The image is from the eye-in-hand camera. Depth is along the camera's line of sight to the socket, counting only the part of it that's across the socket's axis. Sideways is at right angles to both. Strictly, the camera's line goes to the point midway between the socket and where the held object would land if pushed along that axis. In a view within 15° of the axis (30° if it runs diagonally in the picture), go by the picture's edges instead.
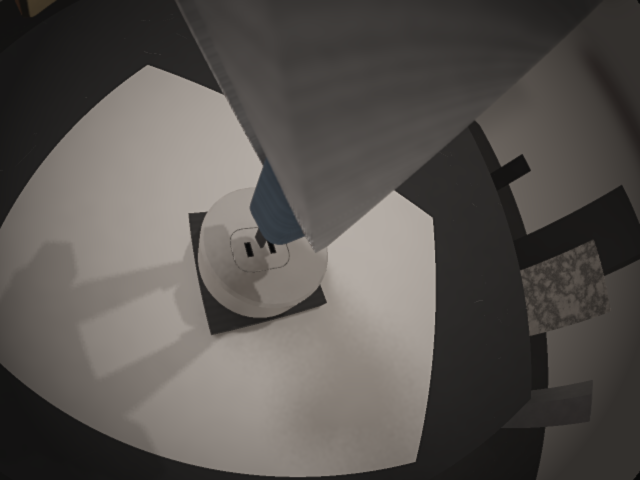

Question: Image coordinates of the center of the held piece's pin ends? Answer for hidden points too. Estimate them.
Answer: [270, 238]
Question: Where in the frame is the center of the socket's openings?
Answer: [260, 247]
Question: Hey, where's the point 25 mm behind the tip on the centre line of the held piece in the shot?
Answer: [285, 209]
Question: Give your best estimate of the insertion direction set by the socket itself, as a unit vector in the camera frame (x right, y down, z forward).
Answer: [-0.45, 0.46, 0.76]
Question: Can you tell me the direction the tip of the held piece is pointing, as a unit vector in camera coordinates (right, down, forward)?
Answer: [-0.40, 0.46, 0.79]
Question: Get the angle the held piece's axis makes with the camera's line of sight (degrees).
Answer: 31°
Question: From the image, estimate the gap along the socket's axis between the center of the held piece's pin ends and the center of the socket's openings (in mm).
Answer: 12.8 mm
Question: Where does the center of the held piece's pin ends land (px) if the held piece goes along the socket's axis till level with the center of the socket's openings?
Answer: [263, 249]
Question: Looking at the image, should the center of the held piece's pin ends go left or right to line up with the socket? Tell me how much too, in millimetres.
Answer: Left, 1.6 mm
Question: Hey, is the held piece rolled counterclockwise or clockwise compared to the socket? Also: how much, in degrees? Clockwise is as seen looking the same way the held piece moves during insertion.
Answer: Counterclockwise, 12°
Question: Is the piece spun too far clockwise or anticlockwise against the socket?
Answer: anticlockwise
